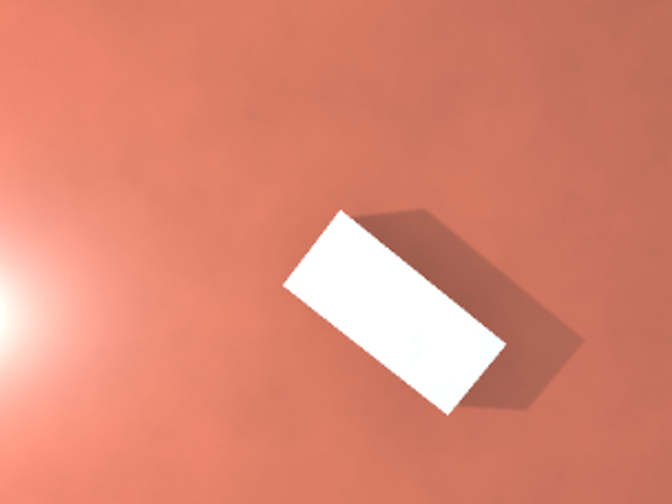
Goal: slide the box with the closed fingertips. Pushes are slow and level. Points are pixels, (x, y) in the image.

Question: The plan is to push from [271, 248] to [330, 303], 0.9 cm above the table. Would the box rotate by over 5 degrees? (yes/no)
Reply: yes
